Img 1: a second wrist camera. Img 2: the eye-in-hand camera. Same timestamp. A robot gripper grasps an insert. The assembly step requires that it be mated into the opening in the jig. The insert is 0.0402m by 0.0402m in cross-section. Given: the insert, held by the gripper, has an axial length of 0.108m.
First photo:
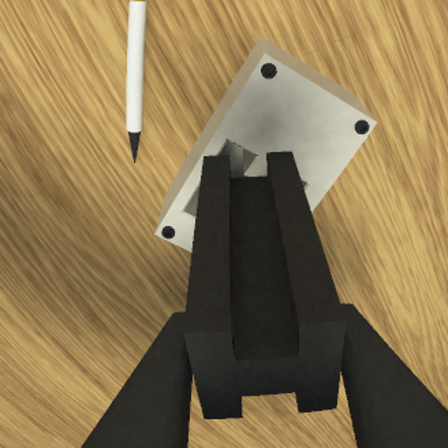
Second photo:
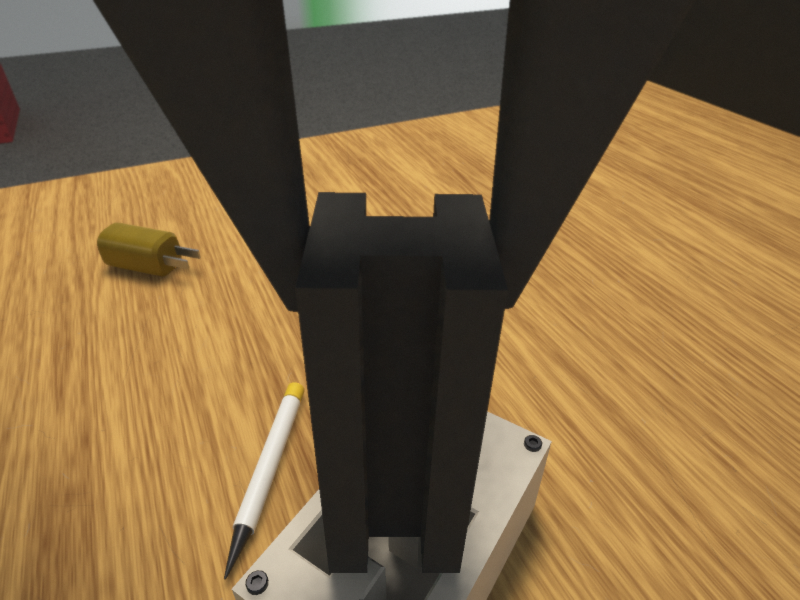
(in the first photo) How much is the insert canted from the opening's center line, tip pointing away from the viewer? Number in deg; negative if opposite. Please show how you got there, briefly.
Tip at [250, 192]
50 mm back along its center line: [255, 256]
If it were straight, that would be at [253, 257]
The difference has a component of 1.1 px toward the viewer
At about 2.11 px/mm, that's 1.1 / 2.11 = 0.5 mm
Its tail end leans asin(0.5 / 50) = 1° that way, so its tip points away from the viewer
Final answer: 1

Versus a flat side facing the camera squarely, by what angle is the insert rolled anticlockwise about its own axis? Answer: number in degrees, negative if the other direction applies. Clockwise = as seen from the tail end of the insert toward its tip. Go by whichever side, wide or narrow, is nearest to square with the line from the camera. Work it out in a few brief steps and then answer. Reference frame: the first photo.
Across its tip, its midline runs from [207, 195] to [292, 190]
Square to the camera, that would run from [207, 196] to [292, 189]
So it's rolled about 2° clockwise
Final answer: -2

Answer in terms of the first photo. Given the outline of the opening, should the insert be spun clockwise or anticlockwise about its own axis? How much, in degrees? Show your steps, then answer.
Across its tip, its midline runs from [207, 195] to [292, 190]
Matched to the opening, that would run from [212, 173] to [285, 210]
So it's rolled about 34° anticlockwise
Final answer: clockwise, 34°

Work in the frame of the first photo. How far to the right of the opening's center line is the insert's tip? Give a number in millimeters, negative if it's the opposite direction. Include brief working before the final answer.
Tip at [250, 192], opening at [244, 198]
Gap along the axis ≈ 2.3 mm
Pushed straight in, it lands at [249, 190]
Its miss has a component of 5.6 px to the right
Scale that way ≈ 2.1 px/mm
Offset = 5.6 / 2.1 = 2.7 mm
Final answer: 2.7

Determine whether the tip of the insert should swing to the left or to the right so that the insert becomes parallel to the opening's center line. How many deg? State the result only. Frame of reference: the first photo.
right, 1°

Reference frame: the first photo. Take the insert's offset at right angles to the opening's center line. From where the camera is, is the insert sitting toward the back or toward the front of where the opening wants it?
front

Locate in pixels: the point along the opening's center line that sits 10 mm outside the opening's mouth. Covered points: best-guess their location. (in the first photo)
[244, 209]

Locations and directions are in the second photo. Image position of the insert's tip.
[394, 513]

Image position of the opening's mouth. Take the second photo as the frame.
[386, 529]

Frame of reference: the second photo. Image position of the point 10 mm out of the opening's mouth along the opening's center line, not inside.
[385, 513]

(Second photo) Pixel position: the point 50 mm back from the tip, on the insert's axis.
[397, 413]

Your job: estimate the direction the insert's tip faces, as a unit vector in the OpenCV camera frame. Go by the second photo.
[-0.02, 0.79, 0.61]

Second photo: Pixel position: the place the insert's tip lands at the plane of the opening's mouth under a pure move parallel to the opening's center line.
[394, 517]

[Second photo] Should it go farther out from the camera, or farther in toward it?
Farther in toward the camera, 4.4 mm.

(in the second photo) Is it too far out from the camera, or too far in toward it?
Too far out from the camera, 4.4 mm.
